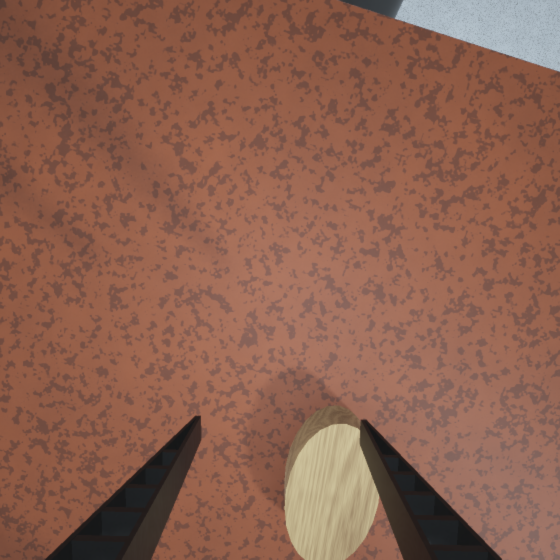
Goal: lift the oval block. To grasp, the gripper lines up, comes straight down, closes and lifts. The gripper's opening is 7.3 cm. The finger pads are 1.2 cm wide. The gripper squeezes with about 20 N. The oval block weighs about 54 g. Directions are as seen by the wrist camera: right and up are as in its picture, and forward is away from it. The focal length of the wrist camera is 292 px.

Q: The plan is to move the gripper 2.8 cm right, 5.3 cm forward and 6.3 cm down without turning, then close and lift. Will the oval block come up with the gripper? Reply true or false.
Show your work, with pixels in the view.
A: Open fingertips: (267, 485) and (381, 487)
Their height above the table: 1.3 cm
Way in: clear.
The fingers overlap it by 0.8 cm from their tips.
Width at the pads: 5.7 cm
Once gripped, the pads press on it head-on.
Weight: about 54 g
Center of mass: (329, 483), 0.0 cm horizontally from the middle of where it's gripped
The pads can hold that.
Answer: true
